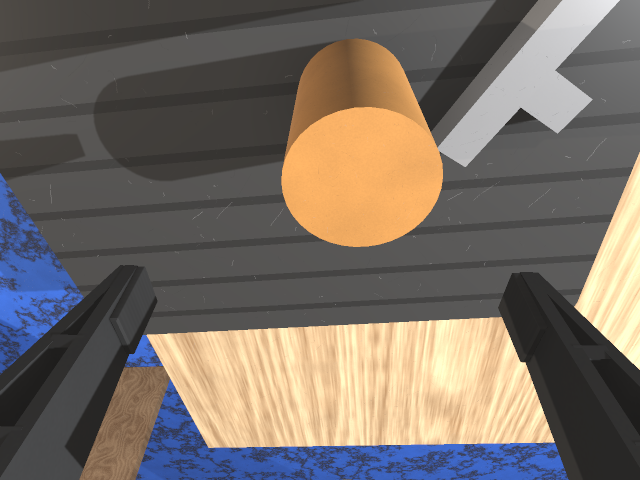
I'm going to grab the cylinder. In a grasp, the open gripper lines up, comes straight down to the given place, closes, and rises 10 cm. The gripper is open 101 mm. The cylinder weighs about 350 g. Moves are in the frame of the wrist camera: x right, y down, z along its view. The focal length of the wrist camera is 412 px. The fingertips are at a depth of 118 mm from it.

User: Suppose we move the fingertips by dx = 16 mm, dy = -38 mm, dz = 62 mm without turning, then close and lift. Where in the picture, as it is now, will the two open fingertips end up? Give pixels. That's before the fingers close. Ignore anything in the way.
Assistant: (246, 182) and (478, 185)

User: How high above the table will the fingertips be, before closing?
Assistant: 101 mm

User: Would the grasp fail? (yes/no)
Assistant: no
